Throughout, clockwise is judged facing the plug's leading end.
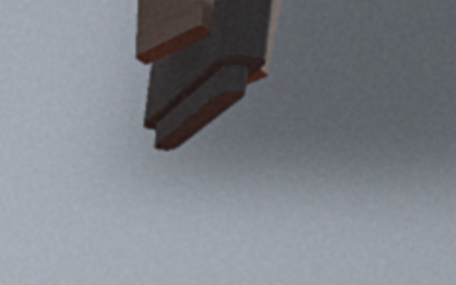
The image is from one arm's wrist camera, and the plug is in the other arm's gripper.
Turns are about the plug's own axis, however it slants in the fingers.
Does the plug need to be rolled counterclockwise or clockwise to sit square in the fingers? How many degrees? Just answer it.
28° clockwise

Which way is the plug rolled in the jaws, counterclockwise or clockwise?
Counterclockwise
